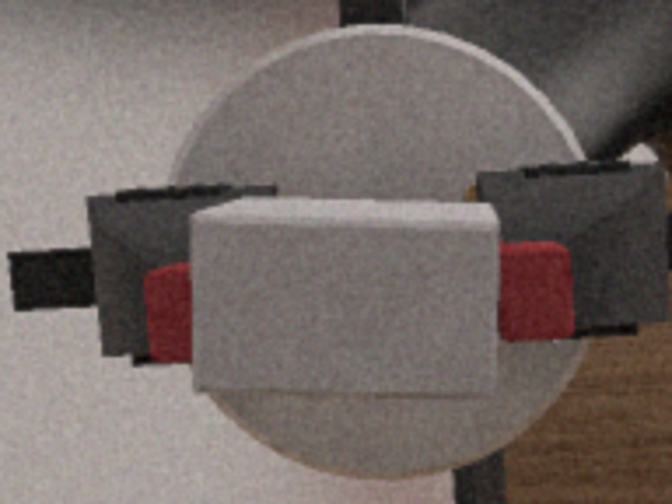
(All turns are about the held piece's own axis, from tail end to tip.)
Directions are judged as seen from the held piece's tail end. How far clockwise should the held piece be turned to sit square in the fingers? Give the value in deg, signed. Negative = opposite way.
5
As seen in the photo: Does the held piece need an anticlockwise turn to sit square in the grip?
Yes
